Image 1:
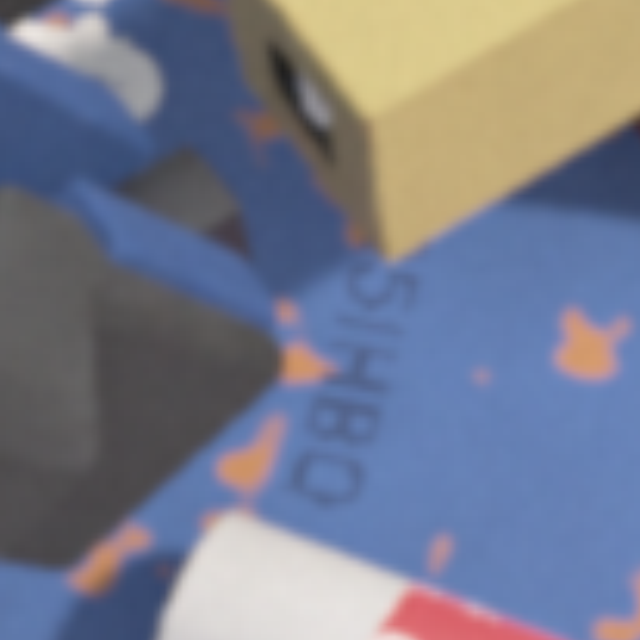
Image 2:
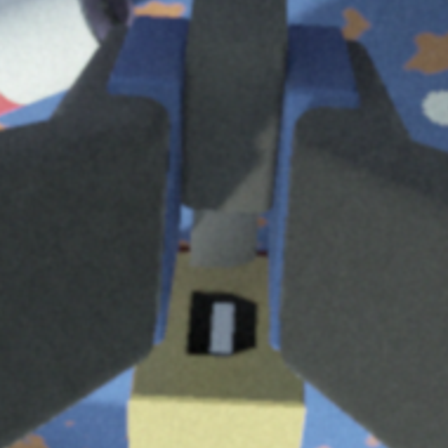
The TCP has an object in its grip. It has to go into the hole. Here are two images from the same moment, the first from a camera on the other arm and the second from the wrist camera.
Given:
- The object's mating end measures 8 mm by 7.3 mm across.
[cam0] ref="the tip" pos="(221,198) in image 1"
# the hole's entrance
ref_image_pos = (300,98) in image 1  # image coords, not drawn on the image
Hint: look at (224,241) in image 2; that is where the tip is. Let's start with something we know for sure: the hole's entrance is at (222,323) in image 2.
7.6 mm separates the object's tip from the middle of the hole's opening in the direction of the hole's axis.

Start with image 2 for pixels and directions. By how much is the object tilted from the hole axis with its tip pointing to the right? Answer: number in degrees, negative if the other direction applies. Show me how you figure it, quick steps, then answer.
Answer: Tip at (224,241)
30 mm back along its center line: (237,48)
If it were straight, that would be at (237,48)
The difference has a component of 0.0 px to the left
At about 9.86 px/mm, that's 0.0 / 9.86 = 0.0 mm
Its tail end leans asin(0.0 / 30) = 0° that way
Answer: 0

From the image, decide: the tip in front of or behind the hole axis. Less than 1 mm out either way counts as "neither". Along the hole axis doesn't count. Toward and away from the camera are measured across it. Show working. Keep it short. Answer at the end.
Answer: Image 2: tip at (224,241), hole at (222,323)
Image 1: tip at (221,198), hole at (300,98)
Let g be the gap along the axis, d the offset away from image 2's camera, and s the offset to the right in image 2
s ≈ -0.5 mm
In image 2 it looks 9.1 mm out along the axis: 0.58 g + 0.81 d = 9.1
In image 1 it looks 8.4 mm out along the axis: 0.97 g + 0.19 d + 0.11 s = 8.4
Solving: g = 7.6 mm, d = 5.8 mm
Answer: Behind

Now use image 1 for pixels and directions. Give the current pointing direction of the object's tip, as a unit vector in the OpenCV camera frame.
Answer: [0.81, -0.52, 0.26]

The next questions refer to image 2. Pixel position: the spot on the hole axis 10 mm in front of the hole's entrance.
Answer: (226,268)

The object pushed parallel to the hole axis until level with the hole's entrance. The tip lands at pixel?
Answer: (221,282)

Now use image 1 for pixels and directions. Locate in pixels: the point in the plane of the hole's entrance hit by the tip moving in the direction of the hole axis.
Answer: (310,145)
